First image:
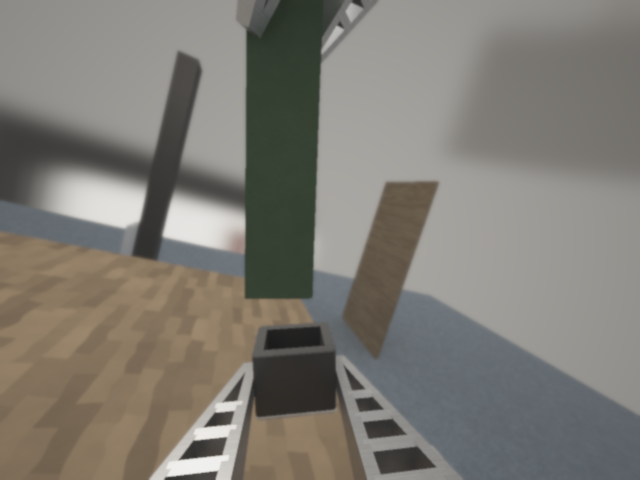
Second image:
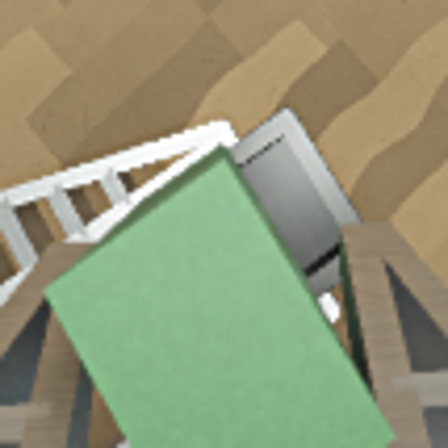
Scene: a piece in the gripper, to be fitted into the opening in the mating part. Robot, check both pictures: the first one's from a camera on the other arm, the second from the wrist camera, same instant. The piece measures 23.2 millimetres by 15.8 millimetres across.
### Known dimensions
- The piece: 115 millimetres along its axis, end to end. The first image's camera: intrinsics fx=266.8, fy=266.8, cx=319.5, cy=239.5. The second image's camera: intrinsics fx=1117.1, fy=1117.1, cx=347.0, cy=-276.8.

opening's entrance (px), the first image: (294, 337)
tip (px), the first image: (279, 291)
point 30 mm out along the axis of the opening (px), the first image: (292, 267)
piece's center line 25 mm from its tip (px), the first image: (281, 224)
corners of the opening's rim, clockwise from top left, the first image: (267, 329), (320, 326), (324, 345), (263, 350)
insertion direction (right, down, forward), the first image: [0.01, 0.99, 0.16]
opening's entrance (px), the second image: (281, 215)
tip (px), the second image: (220, 228)
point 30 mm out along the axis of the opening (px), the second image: (278, 224)
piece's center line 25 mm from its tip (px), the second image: (220, 242)
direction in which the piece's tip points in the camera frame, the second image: [-0.11, 0.34, 0.94]
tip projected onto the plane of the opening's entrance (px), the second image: (228, 220)
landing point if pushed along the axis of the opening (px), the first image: (281, 349)
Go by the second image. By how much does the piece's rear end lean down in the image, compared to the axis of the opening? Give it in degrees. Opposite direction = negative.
1
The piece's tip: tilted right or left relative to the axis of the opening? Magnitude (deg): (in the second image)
4 deg left
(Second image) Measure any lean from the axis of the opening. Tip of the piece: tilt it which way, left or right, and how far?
4° to the right
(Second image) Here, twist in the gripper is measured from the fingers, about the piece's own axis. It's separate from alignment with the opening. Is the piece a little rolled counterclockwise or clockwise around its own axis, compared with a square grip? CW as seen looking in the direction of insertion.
counterclockwise
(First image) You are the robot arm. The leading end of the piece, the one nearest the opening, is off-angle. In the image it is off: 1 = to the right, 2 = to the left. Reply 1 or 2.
2
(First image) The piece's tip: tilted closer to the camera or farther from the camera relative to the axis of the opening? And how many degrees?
2 deg closer
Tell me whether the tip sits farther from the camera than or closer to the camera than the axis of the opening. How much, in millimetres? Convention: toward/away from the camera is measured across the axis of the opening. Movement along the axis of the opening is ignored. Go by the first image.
9 mm closer
